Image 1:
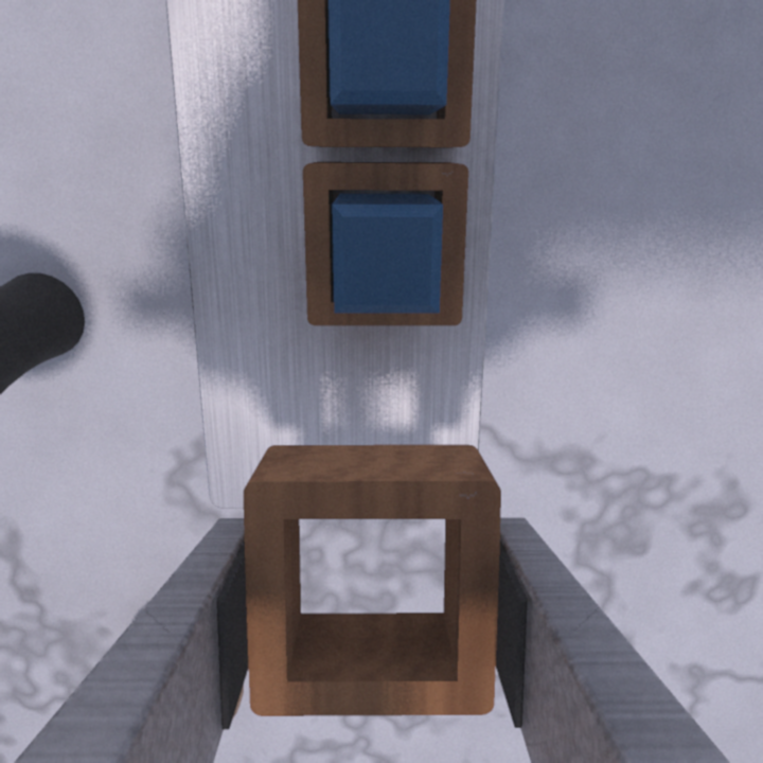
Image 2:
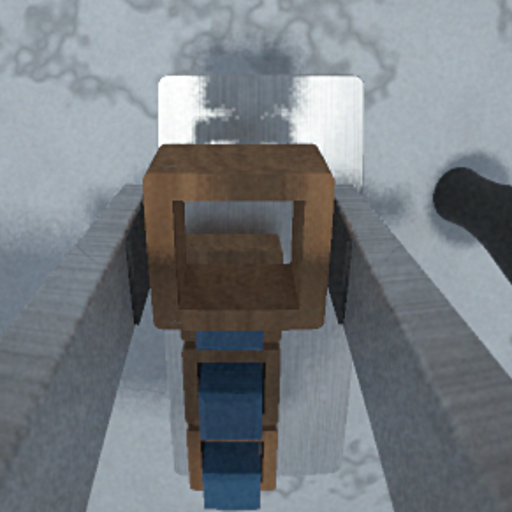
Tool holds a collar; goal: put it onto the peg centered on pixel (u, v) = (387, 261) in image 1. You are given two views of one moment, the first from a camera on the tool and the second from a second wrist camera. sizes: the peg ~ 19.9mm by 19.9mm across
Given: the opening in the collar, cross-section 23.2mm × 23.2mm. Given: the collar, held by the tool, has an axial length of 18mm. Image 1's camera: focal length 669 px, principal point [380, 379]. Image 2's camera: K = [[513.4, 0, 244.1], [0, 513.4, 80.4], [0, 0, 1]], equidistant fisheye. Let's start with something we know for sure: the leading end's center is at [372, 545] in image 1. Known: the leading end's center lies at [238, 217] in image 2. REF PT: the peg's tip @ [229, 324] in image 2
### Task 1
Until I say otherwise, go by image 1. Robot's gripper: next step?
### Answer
Tilt the collar's tail end 9 deg farther from the camera, pivoting on its leading end. Move the collar 4.7 mm right and 40.6 mm closer to the camera. Then slide it straight on.
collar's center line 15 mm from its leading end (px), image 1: [372, 590]
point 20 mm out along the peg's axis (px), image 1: [390, 282]
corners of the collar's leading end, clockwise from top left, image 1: [265, 444], [479, 444], [474, 641], [270, 642]
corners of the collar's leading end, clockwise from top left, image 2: [157, 143], [319, 143], [312, 281], [165, 281]
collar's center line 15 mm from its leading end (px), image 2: [238, 250]
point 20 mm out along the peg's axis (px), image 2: [227, 358]
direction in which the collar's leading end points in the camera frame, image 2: [-0.01, -0.16, 0.99]
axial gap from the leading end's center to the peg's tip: 29.0 mm
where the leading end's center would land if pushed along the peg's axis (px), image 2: [239, 189]
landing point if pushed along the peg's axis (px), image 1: [371, 465]
